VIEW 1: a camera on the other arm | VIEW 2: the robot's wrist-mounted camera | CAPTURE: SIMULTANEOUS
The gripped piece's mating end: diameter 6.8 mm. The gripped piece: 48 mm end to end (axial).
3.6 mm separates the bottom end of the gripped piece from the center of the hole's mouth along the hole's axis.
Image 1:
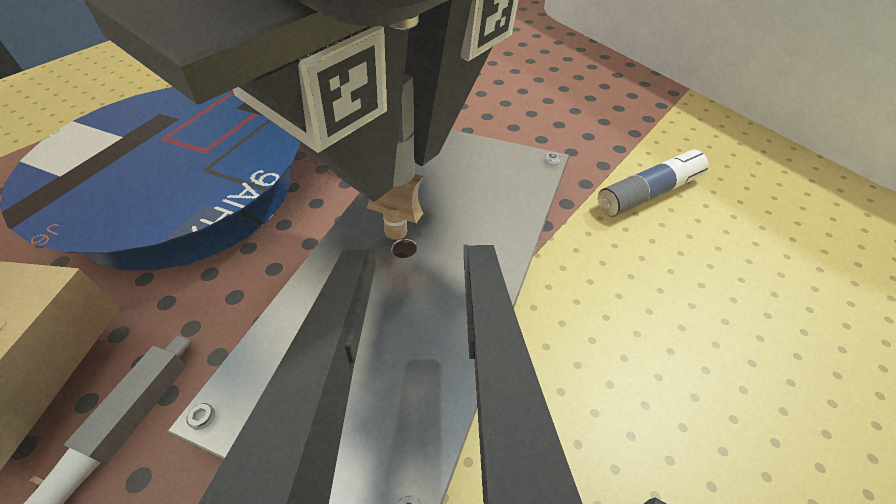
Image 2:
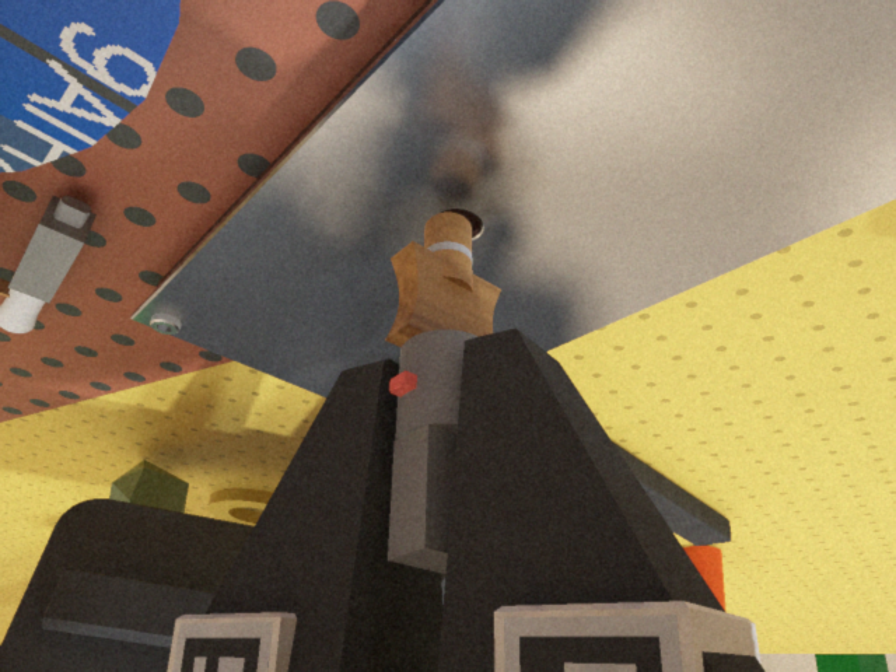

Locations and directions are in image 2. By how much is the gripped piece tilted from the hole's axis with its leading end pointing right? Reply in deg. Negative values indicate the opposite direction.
-4
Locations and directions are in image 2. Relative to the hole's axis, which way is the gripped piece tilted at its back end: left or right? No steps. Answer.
Right
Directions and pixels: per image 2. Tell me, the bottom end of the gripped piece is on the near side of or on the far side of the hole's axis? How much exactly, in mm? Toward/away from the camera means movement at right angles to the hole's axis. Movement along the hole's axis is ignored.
Near side, 3.8 mm
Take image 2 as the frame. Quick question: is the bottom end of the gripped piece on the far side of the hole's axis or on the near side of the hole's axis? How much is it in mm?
Near side, 3.8 mm
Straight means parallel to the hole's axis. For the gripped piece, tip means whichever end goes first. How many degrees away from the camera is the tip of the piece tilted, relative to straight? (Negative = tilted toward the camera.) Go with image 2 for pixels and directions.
2°
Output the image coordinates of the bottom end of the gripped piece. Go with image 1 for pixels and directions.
(396, 232)
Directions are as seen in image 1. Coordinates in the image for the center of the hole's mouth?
(404, 248)
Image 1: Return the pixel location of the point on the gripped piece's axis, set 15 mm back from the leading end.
(393, 193)
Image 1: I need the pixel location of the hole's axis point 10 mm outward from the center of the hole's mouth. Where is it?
(401, 225)
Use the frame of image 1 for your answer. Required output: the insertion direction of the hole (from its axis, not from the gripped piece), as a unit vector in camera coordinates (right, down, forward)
[0.01, 0.66, 0.75]
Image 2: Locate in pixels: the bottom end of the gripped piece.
(448, 227)
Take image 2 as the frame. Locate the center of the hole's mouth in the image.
(458, 225)
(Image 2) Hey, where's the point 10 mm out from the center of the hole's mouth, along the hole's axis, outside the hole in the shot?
(452, 279)
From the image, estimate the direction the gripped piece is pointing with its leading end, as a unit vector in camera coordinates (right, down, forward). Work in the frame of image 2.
[0.01, -0.84, 0.54]
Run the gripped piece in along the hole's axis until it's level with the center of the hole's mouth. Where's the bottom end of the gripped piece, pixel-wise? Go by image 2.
(450, 208)
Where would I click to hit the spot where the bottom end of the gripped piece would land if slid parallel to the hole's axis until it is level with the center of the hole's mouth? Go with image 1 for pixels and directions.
(397, 240)
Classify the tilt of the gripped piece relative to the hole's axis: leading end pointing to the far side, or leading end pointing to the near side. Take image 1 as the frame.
Near side
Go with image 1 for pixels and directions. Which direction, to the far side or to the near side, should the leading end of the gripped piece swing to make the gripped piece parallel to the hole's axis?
Far side
